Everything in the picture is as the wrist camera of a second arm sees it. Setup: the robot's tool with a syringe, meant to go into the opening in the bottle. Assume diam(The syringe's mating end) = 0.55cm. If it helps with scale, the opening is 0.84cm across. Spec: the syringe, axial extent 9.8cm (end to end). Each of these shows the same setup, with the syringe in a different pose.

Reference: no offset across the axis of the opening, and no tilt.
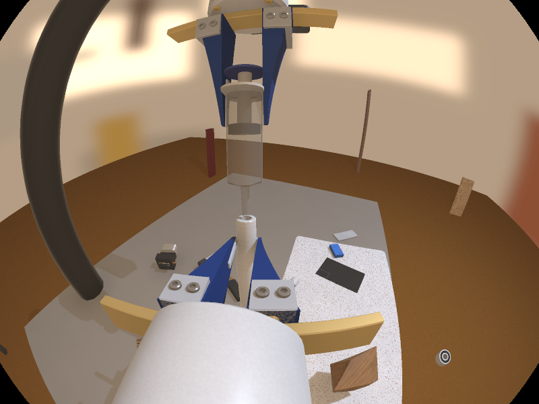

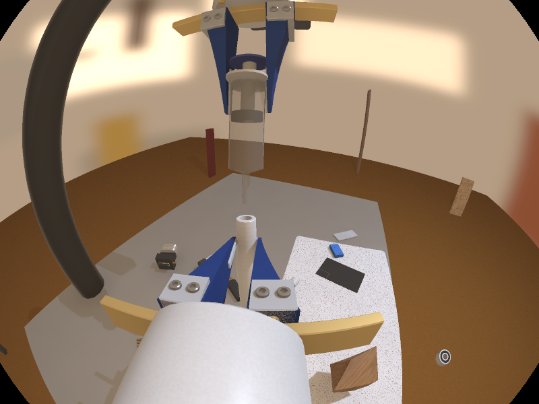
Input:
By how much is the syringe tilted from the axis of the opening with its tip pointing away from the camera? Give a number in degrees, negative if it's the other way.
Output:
0

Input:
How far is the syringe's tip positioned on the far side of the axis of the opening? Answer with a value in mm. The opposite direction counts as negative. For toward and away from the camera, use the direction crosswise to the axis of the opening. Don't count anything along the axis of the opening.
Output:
2.5

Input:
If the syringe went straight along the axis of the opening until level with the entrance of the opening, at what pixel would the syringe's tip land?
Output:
[246, 216]

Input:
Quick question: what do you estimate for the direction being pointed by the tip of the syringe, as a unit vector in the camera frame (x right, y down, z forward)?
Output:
[-0.03, 0.96, 0.28]

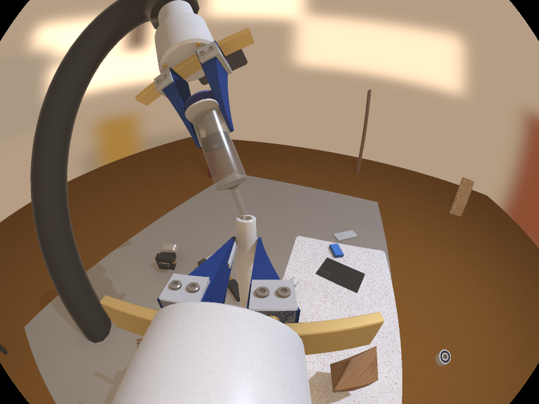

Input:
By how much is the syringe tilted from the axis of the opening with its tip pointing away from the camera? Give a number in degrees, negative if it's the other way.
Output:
-20

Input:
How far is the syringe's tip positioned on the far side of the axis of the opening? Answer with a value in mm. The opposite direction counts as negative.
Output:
1.3

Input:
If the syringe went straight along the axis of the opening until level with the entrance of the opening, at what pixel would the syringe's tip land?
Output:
[245, 217]

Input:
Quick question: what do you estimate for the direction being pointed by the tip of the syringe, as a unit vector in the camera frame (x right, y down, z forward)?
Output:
[0.38, 0.92, -0.01]

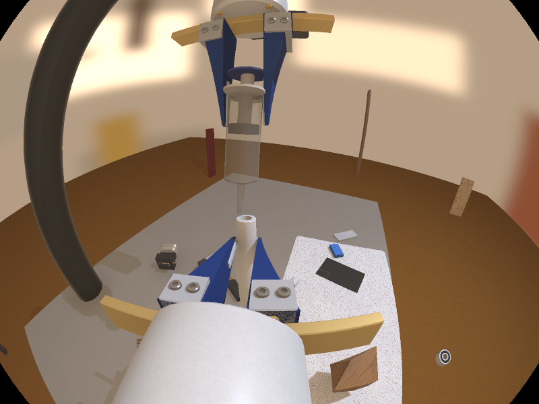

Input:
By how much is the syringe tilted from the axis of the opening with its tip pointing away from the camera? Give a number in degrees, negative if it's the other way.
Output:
1

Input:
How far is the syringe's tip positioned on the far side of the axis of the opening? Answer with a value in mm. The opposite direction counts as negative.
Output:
5.3

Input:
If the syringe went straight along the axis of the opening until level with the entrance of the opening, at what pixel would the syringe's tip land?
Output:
[240, 215]

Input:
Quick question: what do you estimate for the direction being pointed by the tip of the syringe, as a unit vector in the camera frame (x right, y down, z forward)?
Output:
[-0.07, 0.96, 0.28]

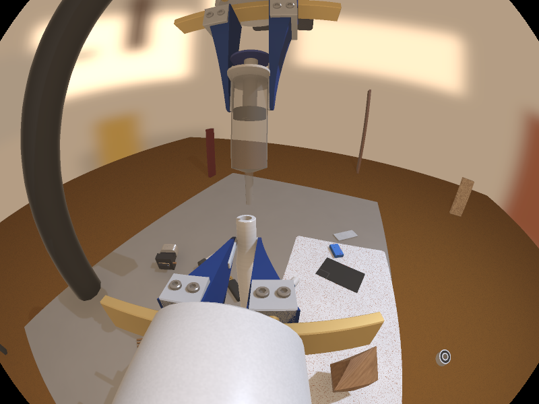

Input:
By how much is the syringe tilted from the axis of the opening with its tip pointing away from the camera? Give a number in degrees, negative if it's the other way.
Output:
-2

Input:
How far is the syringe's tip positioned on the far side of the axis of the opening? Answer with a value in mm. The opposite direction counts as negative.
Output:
-3.5

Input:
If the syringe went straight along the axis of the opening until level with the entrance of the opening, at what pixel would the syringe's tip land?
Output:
[249, 219]

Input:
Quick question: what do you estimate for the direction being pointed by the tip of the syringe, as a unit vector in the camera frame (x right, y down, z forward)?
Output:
[-0.01, 0.97, 0.25]

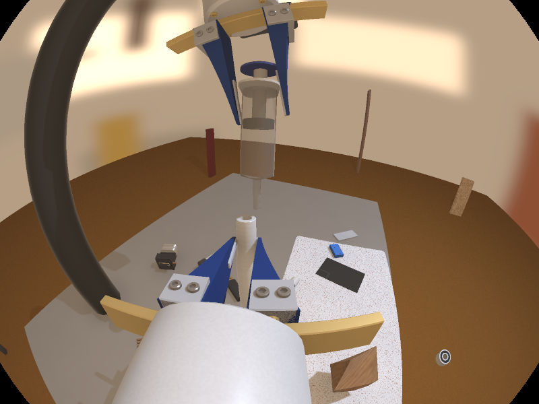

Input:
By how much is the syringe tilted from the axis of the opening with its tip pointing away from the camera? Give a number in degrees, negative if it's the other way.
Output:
0

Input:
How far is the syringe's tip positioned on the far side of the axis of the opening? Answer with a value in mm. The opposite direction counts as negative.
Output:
4.1

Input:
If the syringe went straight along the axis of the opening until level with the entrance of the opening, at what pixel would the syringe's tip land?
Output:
[256, 215]

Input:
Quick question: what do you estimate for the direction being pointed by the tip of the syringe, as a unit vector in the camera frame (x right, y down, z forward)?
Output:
[-0.03, 0.96, 0.29]

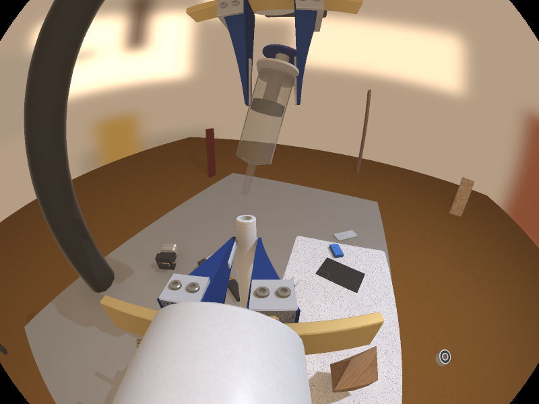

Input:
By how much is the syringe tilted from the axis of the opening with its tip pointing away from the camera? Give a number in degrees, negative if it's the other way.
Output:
2

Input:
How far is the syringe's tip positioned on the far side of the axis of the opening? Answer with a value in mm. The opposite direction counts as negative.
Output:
-0.8

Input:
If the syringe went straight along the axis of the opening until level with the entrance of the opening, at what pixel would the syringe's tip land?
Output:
[245, 218]

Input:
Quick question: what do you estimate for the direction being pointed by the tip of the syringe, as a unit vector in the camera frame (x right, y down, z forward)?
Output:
[-0.26, 0.92, 0.28]

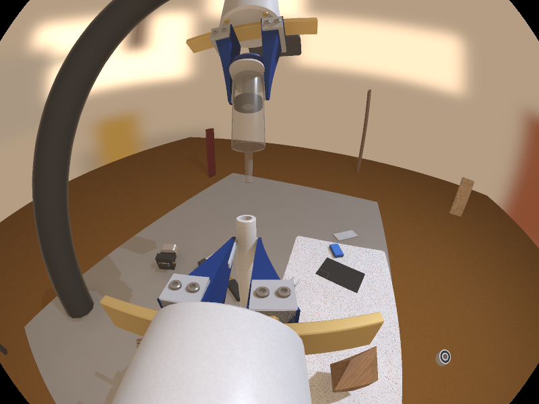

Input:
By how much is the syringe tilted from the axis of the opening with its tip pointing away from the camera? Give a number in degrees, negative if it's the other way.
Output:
-17

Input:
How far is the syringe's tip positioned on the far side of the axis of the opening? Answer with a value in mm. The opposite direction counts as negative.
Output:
-0.8

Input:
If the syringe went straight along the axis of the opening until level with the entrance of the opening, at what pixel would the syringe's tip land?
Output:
[249, 218]

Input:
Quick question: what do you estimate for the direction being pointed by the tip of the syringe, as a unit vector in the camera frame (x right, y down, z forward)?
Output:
[0.03, 1.00, -0.02]
